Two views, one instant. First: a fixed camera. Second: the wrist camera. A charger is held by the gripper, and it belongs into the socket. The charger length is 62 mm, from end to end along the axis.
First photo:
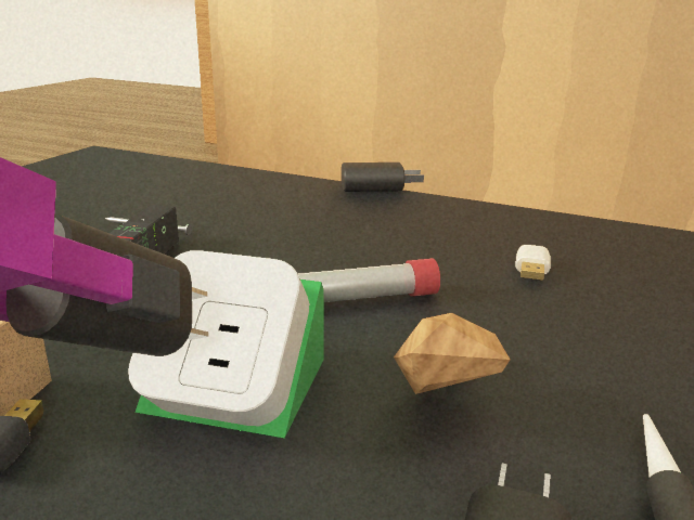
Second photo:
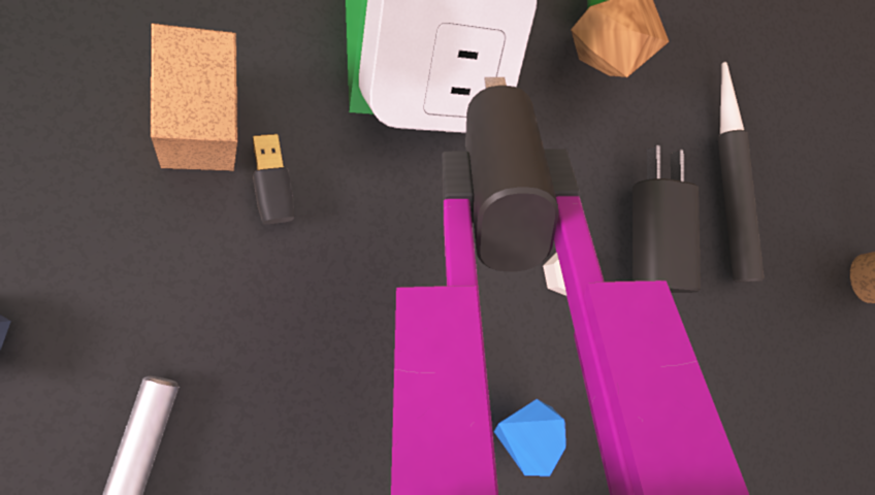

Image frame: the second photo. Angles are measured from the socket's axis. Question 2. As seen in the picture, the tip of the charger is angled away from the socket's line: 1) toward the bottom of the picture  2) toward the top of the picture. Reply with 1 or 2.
2

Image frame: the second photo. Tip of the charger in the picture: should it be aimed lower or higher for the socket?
lower

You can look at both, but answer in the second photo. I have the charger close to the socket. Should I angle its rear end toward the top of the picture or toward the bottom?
Top

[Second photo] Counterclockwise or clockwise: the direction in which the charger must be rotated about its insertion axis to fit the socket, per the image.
clockwise

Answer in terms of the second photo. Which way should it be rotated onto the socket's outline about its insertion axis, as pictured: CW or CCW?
CW

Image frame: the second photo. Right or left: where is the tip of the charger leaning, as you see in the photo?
right

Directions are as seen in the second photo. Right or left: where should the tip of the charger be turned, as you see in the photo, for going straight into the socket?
left

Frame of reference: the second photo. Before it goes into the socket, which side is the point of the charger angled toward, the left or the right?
It's angled toward the right.
